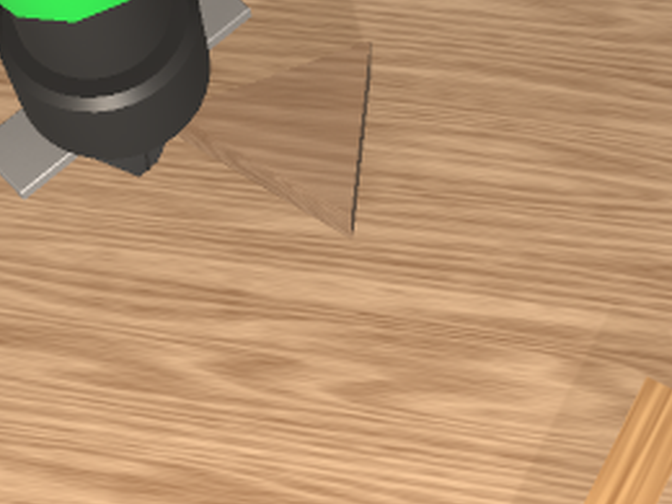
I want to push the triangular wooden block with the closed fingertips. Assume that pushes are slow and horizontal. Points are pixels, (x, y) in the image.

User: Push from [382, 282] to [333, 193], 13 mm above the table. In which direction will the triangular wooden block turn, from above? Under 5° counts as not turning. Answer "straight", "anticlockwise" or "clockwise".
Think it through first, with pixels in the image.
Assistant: In the image, it goes mostly up.
The center of mass is at [299, 134].
The push's line passes through the center of mass.
Pushing up, through the center of mass, slides it with almost no turn.
Answer: straight
